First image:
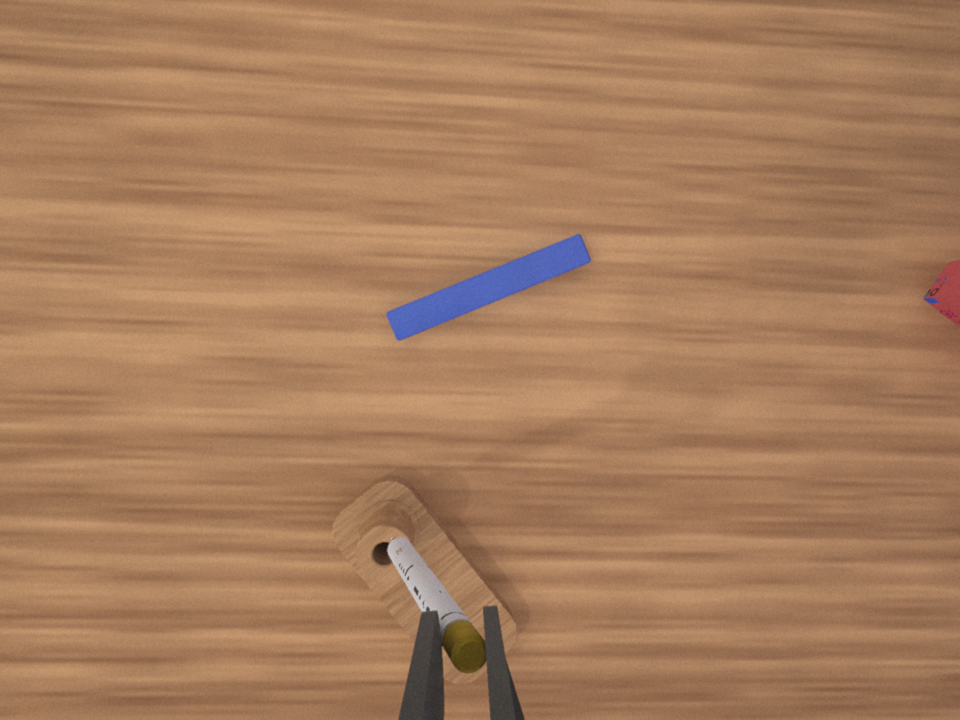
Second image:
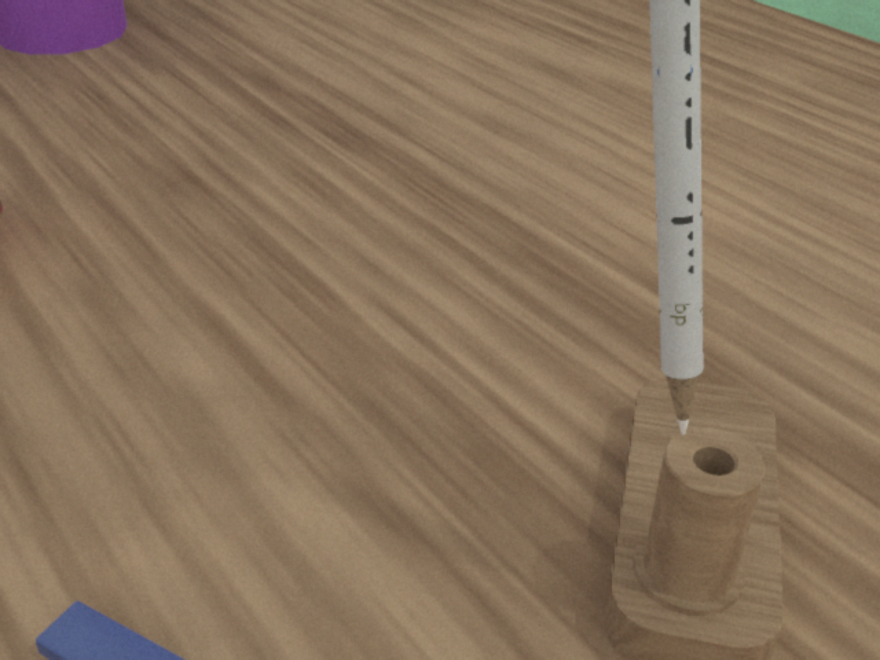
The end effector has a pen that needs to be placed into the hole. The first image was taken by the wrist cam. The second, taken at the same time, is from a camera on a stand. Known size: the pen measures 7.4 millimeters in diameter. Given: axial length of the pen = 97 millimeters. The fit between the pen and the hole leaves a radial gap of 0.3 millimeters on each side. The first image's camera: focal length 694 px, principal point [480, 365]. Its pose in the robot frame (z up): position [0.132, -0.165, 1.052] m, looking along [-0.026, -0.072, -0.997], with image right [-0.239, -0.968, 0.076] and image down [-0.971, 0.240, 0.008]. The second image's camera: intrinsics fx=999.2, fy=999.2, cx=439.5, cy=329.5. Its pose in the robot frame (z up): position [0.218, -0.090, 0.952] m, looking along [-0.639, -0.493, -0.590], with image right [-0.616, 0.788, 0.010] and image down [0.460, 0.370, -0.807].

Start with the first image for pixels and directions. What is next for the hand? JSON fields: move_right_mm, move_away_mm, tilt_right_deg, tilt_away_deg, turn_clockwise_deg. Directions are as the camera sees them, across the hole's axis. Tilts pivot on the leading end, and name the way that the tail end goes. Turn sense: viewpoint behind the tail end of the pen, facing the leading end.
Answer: {"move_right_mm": -1.5, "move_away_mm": 7.9, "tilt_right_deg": -11, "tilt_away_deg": 3, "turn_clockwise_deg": 0}
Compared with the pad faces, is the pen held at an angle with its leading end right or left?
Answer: left
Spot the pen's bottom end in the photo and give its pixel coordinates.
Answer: [392, 538]
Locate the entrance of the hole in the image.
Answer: [384, 554]
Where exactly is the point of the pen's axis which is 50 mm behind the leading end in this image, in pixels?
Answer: [422, 583]
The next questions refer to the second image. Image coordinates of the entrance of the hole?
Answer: [714, 458]
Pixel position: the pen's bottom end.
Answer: [683, 433]
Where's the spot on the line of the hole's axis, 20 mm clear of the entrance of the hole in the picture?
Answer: [733, 379]
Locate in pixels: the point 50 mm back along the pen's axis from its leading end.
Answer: [678, 181]
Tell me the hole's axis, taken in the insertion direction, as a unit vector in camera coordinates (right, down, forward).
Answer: [-0.01, 0.81, 0.59]
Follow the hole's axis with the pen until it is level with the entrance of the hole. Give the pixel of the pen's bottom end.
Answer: [676, 466]
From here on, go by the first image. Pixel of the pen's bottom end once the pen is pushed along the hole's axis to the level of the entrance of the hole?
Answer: [393, 532]
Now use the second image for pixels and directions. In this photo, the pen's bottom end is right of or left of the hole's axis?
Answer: left
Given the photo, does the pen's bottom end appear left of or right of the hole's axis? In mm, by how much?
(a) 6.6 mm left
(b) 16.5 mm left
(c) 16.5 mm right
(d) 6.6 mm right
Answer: a
